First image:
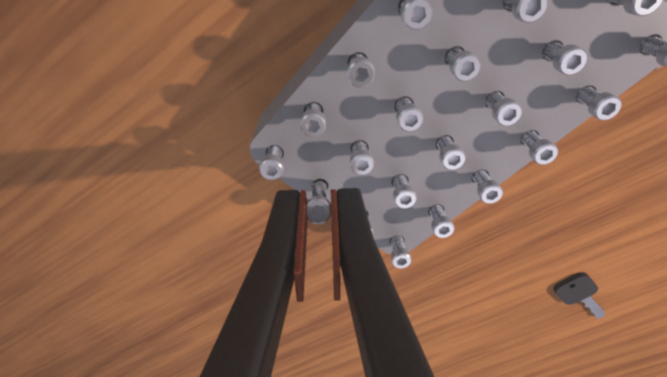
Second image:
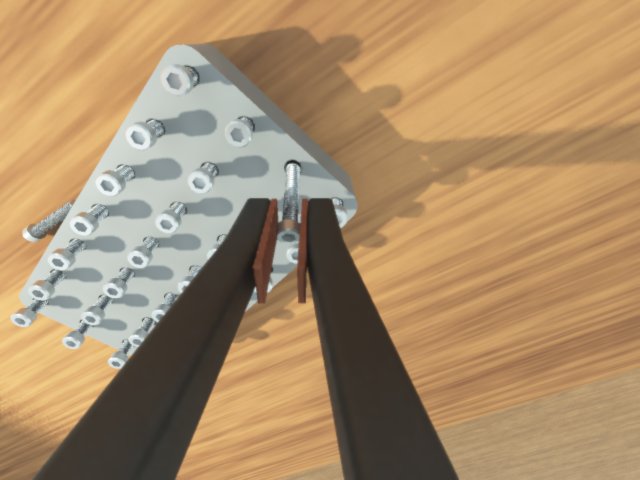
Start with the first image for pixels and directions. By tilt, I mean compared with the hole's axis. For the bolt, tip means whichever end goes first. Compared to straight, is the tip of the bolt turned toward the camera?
No
